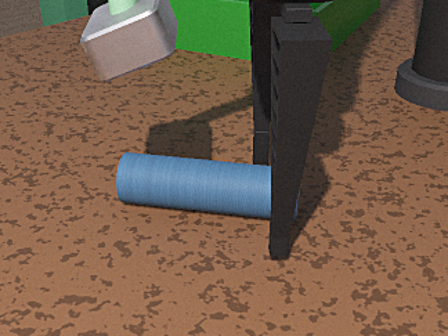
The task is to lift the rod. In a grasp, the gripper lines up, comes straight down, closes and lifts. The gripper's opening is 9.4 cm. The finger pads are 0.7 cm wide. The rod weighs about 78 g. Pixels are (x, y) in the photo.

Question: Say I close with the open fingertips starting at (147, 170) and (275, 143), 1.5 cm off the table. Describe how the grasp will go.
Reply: A finger hits the rod on the way in.
